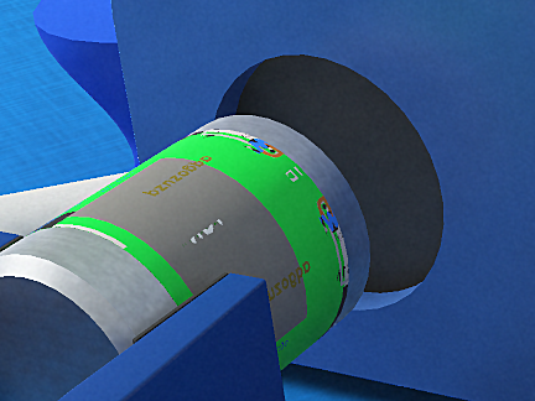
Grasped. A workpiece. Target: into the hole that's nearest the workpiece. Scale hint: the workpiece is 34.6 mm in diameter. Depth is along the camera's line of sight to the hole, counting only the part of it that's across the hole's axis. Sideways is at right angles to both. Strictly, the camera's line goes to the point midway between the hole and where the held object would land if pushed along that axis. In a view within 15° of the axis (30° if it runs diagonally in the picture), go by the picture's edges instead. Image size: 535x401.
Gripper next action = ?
It's lined up and straight, so push it straight in.
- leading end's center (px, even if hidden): [276, 220]
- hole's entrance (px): [322, 185]
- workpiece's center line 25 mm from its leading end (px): [173, 293]
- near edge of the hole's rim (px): [411, 122]
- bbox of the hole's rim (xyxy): [211, 54, 443, 309]
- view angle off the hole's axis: 42 degrees
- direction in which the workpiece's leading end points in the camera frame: [0.58, -0.40, 0.71]
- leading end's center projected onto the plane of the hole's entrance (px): [331, 180]
